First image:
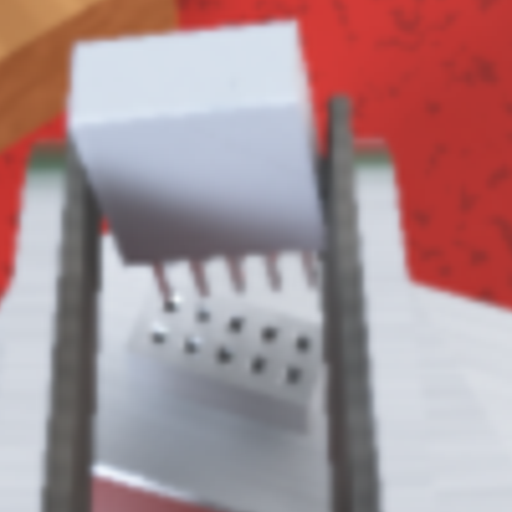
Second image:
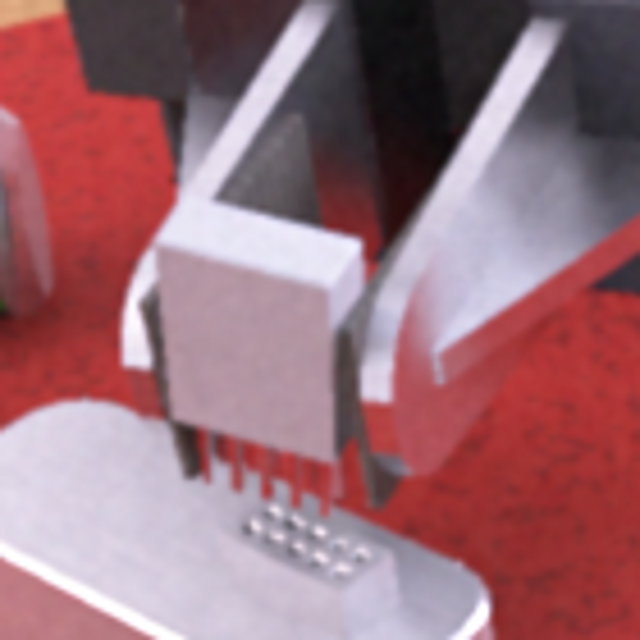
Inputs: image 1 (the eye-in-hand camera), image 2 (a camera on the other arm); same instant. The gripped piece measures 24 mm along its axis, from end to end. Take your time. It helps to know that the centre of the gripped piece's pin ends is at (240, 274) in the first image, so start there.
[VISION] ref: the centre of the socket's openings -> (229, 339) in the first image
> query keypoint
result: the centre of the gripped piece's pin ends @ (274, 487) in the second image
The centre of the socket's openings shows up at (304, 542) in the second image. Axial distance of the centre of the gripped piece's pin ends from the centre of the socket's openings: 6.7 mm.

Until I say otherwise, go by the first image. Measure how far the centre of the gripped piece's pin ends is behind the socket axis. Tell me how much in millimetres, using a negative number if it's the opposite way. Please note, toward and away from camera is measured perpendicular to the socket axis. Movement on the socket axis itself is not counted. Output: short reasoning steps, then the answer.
The first image: lower end at (240, 274), socket at (229, 339)
The second image: lower end at (274, 487), socket at (304, 542)
Let g be the gap along the axis, d the offset away from the first image's camera, and s the offset to the right in the first image
s ≈ 0.9 mm
In the first image it looks 4.5 mm out along the axis: 0.42 g + 0.91 d - 0.01 s = 4.5
In the second image it looks 4.7 mm out along the axis: 0.81 g - 0.52 d + 0.29 s = 4.7
Solving: g = 6.7 mm, d = 1.9 mm
So: +1.9
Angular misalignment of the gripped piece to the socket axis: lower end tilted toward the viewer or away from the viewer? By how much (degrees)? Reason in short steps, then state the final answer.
Lower end at (240, 274)
20 mm back along its center line: (193, 108)
If it were straight, that would be at (237, 123)
The difference has a component of 18.4 px away from the viewer
At about 13.89 px/mm, that's 18.4 / 13.89 = 1.3 mm
Its tail end leans asin(1.3 / 20) = 4° that way, so its lower end points toward the viewer
So: 4 degrees toward
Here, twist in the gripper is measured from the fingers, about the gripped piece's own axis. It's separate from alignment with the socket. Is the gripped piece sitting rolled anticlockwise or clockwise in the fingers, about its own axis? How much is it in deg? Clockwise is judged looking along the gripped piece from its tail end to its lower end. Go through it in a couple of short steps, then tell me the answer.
Across its lower end, its midline runs from (164, 281) to (317, 267)
Square in the fingers, that would run from (164, 281) to (317, 267)
So it's rolled about 0°
So: 0 degrees
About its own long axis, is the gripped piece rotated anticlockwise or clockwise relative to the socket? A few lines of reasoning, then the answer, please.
Across its lower end, its midline runs from (164, 281) to (317, 267)
Matched to the socket, that would run from (168, 258) to (314, 290)
So it's rolled about 19° anticlockwise
So: anticlockwise
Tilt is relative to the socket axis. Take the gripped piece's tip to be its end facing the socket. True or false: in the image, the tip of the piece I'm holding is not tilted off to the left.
True
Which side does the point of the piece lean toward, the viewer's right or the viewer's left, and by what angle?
The viewer's right, 8°
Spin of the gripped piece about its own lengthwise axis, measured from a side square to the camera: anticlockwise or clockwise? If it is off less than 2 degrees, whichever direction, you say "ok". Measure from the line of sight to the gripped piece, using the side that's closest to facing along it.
clockwise
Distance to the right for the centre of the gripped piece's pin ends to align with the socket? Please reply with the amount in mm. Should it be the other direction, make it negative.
-0.9
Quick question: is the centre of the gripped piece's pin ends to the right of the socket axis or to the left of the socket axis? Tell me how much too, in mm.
0.9 mm right
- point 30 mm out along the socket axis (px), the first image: (221, 120)
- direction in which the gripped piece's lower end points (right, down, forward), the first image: [0.14, 0.63, 0.76]
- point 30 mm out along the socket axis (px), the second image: (250, 216)
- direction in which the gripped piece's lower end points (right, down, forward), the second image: [-0.06, 0.64, 0.77]
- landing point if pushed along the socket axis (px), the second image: (285, 553)
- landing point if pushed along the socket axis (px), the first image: (241, 315)
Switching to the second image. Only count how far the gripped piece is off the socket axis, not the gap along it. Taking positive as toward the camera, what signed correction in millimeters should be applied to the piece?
-1.1 mm
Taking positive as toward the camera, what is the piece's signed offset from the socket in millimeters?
+1.1 mm
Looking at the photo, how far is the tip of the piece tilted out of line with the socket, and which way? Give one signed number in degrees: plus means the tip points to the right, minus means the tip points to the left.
-5°
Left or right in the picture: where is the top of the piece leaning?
Right
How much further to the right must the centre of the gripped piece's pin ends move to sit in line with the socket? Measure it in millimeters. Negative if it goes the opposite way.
+1.7
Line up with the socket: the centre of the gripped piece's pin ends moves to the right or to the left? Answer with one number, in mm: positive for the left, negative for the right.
-1.7
